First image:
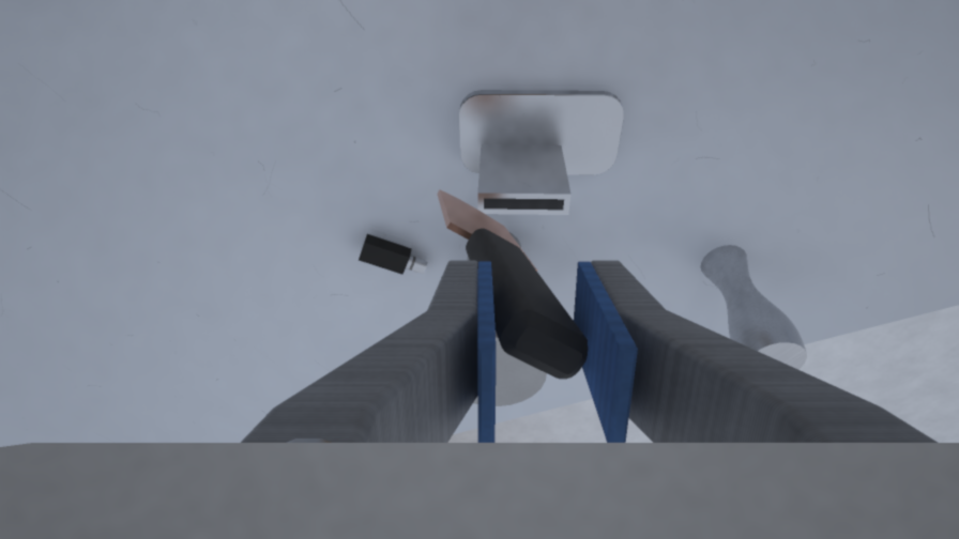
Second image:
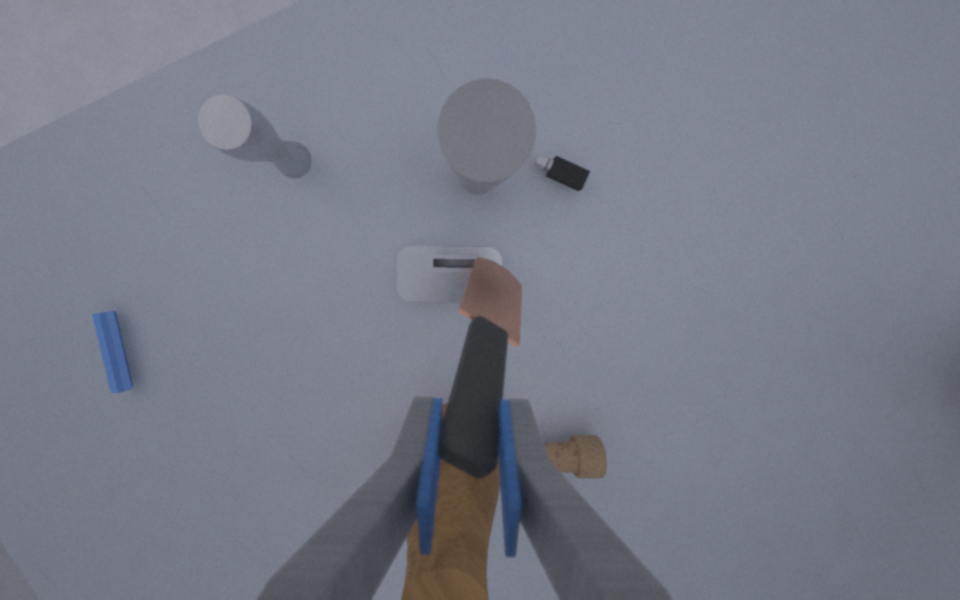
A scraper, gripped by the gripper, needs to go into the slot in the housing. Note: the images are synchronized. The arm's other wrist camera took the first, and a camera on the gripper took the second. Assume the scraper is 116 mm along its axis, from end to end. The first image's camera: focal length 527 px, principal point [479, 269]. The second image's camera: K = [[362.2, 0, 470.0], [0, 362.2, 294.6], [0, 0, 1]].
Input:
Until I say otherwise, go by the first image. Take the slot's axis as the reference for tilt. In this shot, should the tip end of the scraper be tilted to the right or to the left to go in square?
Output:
It should be tilted to the right.

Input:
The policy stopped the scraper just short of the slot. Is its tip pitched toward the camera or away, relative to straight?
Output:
Its tip is pitched away from the camera.

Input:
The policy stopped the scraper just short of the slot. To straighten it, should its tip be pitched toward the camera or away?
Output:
Its tip should be pitched toward the camera.

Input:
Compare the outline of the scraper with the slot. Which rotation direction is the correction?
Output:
Counterclockwise

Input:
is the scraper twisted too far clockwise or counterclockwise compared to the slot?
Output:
clockwise

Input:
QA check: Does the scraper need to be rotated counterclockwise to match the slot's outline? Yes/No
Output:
Yes

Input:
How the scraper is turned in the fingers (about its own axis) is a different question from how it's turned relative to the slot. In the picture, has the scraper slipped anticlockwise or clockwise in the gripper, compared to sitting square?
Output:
clockwise

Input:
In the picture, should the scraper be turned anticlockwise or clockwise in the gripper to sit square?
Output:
anticlockwise

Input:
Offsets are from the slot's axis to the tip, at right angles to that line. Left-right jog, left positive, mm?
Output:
-20 mm

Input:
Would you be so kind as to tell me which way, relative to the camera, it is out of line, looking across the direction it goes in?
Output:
Toward the camera
